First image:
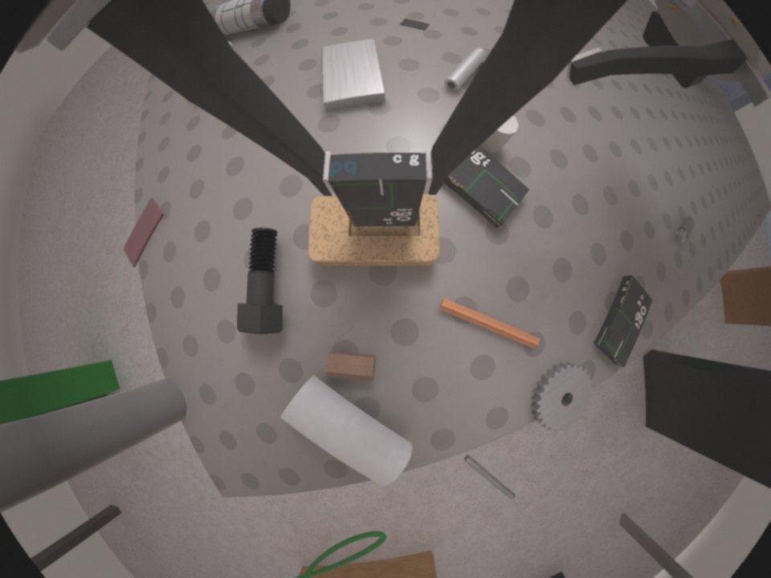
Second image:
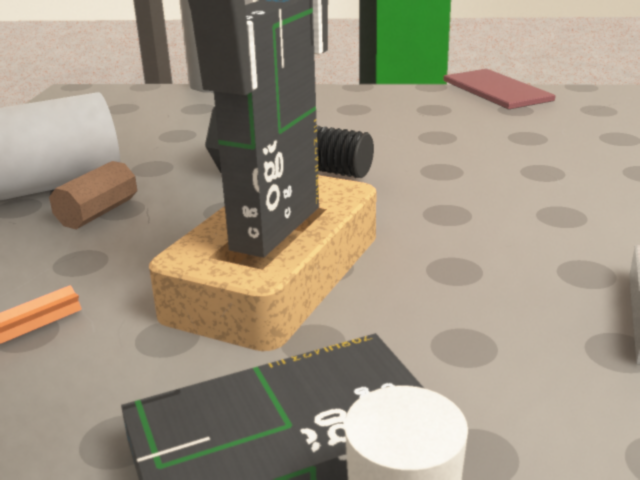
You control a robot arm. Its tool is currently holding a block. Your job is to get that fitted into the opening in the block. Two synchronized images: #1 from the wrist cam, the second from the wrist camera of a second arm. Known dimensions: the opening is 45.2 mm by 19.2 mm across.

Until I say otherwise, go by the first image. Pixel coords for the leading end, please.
[384, 216]
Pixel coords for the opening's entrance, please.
[384, 221]
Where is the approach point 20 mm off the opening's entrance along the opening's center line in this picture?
[382, 211]
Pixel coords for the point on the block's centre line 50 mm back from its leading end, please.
[379, 185]
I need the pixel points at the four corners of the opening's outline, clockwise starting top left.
[349, 207], [419, 207], [420, 236], [348, 236]
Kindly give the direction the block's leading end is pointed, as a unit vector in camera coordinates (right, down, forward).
[0.03, 0.03, 1.00]
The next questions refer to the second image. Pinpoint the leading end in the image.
[276, 227]
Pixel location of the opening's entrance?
[271, 232]
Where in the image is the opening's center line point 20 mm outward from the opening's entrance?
[267, 175]
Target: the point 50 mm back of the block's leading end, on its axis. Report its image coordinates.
[267, 74]
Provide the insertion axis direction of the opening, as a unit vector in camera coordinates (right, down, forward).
[0.02, 0.89, 0.46]
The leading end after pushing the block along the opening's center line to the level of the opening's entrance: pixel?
[276, 233]
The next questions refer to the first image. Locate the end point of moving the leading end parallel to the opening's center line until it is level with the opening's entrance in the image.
[384, 217]
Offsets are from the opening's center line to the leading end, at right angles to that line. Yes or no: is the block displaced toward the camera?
No
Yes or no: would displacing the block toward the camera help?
Yes
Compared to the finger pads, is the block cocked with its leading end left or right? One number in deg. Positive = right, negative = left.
0
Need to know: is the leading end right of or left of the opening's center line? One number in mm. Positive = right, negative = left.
0.6
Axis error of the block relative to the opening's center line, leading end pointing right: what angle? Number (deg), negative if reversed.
0
